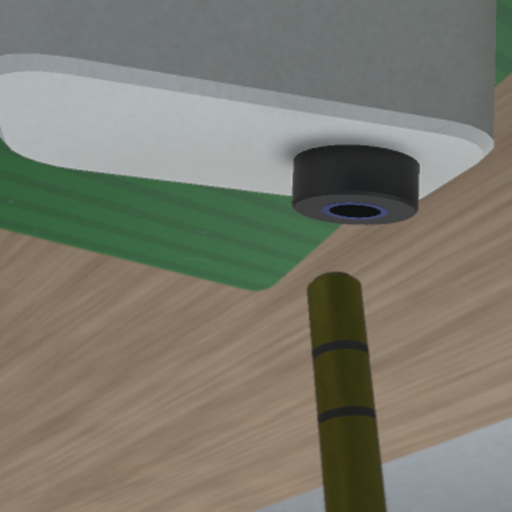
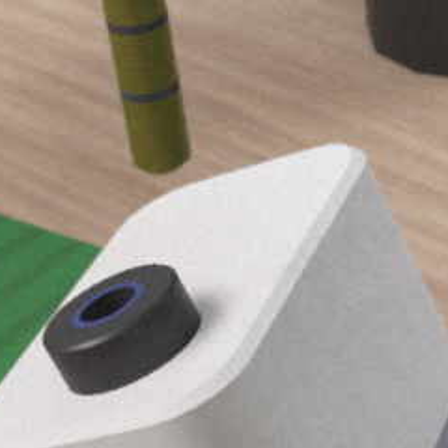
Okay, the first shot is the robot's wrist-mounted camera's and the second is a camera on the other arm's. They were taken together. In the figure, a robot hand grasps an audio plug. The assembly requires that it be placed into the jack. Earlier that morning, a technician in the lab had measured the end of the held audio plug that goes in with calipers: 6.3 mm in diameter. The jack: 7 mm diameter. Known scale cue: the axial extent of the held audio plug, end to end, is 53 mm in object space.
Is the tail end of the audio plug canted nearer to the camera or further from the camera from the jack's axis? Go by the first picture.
nearer
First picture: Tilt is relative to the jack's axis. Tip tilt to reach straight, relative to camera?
18.8° toward the camera.
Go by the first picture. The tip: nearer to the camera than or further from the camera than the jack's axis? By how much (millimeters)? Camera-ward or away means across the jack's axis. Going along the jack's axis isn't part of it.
nearer, 12.6 mm
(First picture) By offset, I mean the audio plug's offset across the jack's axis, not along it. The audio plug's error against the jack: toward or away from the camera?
Toward
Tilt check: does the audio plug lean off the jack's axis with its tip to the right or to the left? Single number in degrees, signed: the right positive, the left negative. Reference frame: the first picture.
-7.3
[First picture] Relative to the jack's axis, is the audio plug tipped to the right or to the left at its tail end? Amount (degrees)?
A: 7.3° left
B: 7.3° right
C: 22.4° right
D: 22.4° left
B
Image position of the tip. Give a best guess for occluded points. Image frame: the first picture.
[333, 280]
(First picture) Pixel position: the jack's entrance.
[355, 210]
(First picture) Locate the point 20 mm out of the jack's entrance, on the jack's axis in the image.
[349, 361]
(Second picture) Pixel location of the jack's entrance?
[107, 304]
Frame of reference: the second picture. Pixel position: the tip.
[163, 164]
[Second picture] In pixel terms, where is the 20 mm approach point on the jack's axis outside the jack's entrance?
[18, 148]
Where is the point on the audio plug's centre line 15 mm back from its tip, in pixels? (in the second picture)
[140, 35]
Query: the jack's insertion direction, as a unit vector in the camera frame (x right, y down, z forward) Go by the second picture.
[0.42, 0.78, 0.45]
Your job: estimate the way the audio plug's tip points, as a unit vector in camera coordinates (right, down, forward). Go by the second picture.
[0.12, 0.77, 0.62]
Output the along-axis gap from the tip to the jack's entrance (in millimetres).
11.5 mm
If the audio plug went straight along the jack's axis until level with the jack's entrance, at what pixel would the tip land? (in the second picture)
[211, 254]
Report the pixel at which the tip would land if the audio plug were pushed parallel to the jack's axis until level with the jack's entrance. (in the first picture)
[337, 183]
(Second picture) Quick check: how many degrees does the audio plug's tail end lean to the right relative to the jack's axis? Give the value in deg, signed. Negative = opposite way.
15.1
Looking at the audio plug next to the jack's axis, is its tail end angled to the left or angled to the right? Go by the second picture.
right
